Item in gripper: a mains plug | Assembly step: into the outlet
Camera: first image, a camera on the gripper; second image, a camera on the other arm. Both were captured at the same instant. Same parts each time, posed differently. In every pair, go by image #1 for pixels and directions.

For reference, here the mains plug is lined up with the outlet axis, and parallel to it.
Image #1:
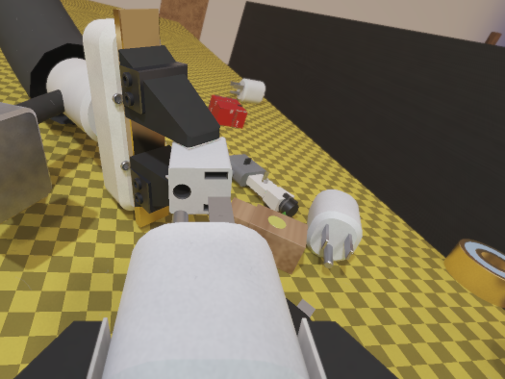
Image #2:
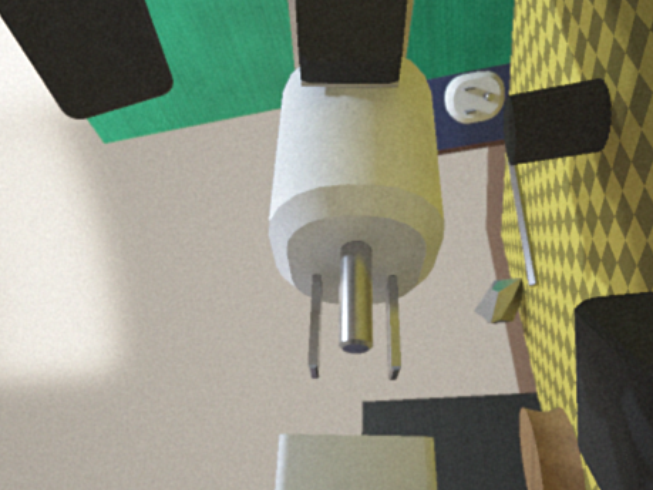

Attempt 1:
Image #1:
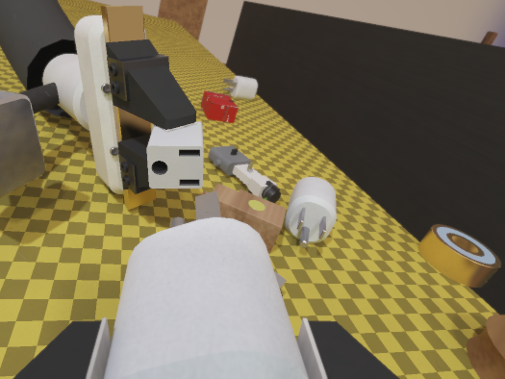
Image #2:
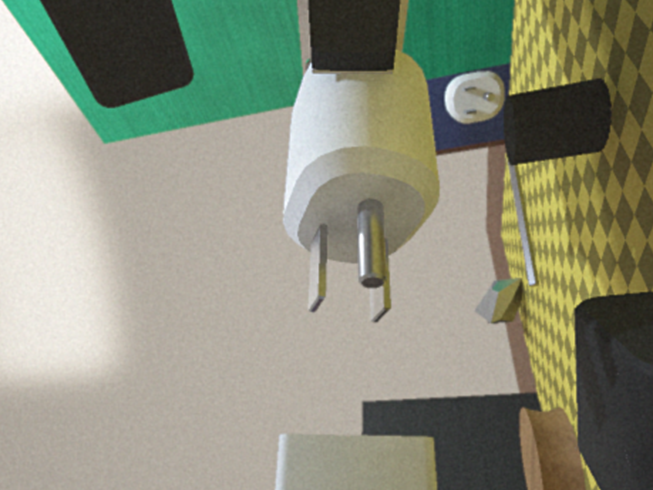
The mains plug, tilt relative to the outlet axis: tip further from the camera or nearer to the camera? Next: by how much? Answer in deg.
further, 1°

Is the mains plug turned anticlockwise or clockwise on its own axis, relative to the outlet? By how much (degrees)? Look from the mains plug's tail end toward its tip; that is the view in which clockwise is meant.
anticlockwise, 20°

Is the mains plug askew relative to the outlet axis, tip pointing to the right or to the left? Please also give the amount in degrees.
left, 1°

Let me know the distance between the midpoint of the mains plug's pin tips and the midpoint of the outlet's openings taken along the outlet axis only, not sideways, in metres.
0.027 m

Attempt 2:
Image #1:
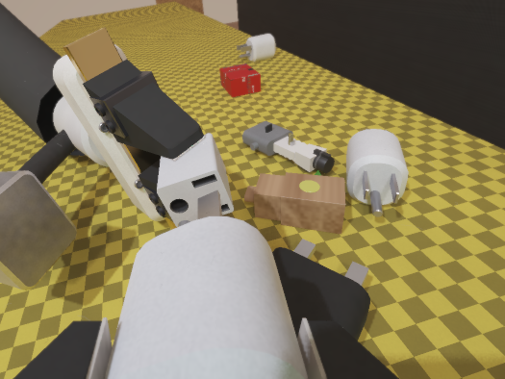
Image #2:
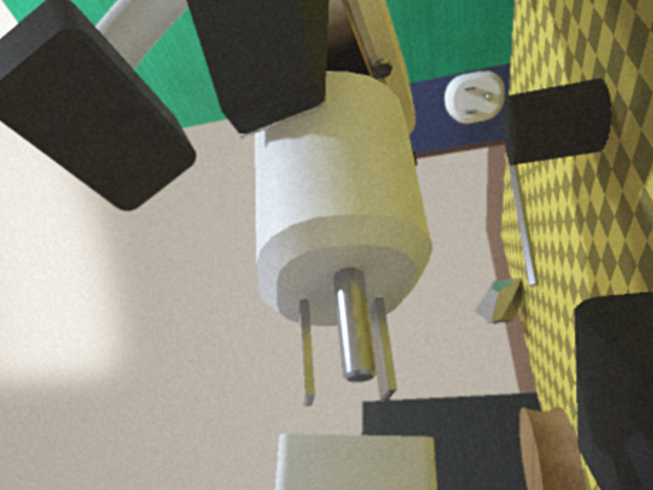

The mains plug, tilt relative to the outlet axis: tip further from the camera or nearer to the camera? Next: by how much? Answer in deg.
further, 6°

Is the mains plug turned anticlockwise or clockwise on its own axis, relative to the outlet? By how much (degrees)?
anticlockwise, 7°

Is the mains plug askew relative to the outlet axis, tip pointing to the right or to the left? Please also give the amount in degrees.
right, 2°

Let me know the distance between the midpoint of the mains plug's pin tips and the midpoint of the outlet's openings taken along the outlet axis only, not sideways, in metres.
0.009 m

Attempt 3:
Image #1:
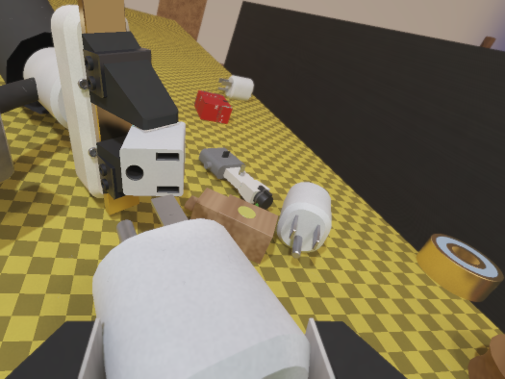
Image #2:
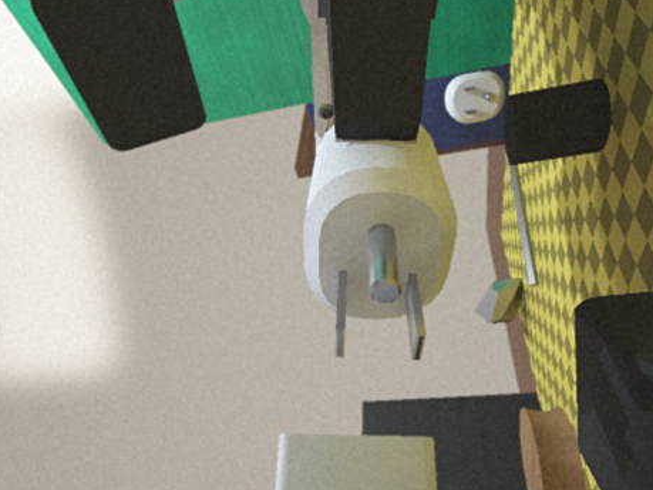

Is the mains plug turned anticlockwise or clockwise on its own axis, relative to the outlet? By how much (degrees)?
anticlockwise, 1°

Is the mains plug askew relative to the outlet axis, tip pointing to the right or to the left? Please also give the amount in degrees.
left, 23°

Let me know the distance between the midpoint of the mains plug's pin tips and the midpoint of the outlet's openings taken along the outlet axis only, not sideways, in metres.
0.019 m
